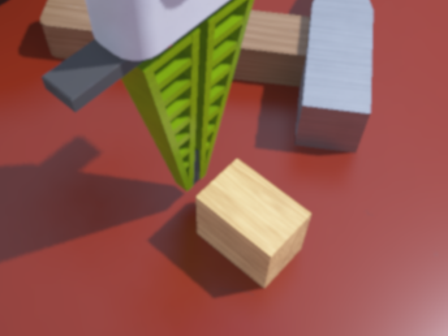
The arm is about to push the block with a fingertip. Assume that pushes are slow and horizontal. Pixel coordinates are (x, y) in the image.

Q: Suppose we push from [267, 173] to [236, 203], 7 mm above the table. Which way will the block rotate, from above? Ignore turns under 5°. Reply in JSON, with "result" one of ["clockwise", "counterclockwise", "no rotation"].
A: {"result": "counterclockwise"}
